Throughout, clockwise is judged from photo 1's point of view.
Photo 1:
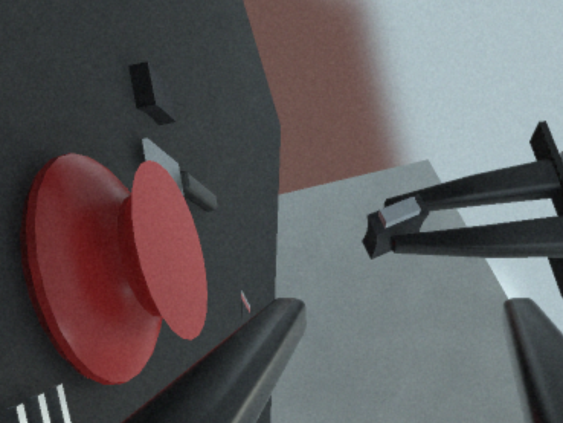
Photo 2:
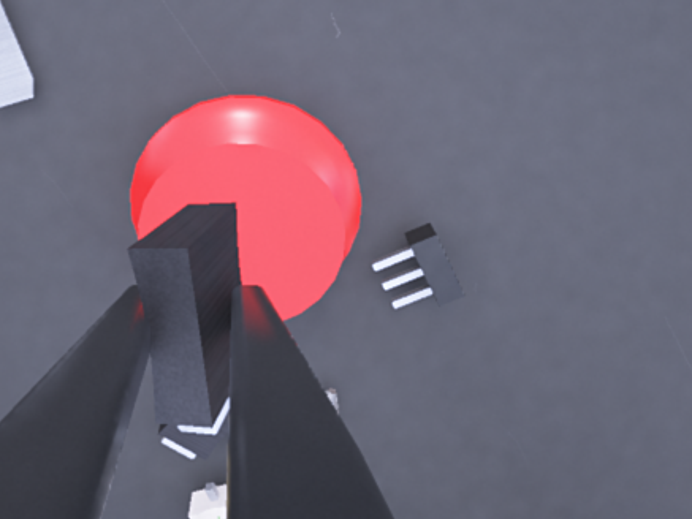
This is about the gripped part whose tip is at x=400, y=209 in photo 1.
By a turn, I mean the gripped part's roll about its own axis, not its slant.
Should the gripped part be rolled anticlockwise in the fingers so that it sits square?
No
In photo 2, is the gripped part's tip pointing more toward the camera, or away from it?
Away
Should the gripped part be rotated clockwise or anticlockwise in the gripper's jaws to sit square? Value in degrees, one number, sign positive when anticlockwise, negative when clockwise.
-17
